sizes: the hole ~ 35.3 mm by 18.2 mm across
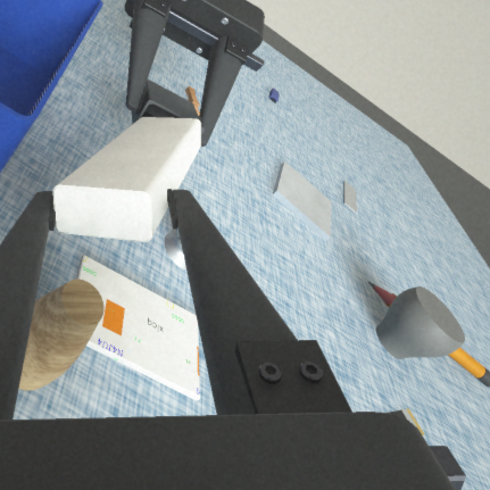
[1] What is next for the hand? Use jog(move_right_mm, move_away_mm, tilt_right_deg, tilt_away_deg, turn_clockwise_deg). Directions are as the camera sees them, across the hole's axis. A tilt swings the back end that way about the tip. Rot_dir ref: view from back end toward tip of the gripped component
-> jog(0.0, 2.2, 15, 13, 32)
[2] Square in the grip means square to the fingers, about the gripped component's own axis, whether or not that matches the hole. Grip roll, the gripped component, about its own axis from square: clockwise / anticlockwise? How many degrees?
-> Anticlockwise, 1.7°
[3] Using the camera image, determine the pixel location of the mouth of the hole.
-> (168, 128)
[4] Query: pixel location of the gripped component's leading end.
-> (169, 132)
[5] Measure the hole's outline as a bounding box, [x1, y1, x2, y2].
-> [134, 101, 202, 154]
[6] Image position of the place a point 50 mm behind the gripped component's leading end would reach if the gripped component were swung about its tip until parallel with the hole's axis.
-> (180, 174)
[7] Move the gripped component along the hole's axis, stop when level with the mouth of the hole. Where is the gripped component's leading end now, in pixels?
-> (167, 125)
